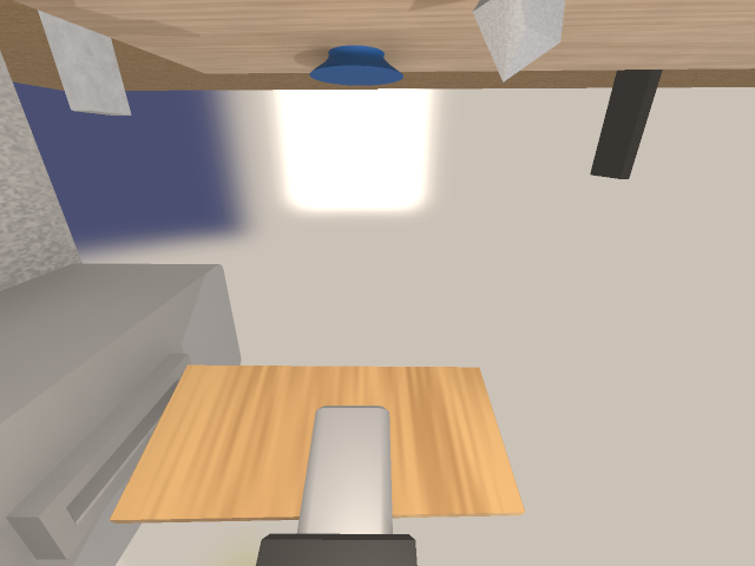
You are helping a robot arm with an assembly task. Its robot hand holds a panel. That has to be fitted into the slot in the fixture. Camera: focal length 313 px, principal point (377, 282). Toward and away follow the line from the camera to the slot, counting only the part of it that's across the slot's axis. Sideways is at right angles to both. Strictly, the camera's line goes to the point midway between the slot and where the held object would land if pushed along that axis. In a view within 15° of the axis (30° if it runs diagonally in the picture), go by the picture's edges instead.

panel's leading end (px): (156, 431)
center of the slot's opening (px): (142, 431)
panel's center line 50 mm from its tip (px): (342, 430)
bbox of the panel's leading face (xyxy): [108, 365, 189, 523]
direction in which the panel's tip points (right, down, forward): [-1.00, -0.02, -0.06]
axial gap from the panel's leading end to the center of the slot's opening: 3.9 mm
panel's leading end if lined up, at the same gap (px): (156, 431)
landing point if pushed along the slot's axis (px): (142, 431)

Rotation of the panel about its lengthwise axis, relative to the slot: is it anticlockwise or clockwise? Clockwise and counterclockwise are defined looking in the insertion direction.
anticlockwise

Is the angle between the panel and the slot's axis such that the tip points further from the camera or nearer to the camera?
nearer

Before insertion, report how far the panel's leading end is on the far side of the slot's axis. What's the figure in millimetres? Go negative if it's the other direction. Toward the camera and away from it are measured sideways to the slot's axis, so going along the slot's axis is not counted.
-0.1
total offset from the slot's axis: 0.1 mm
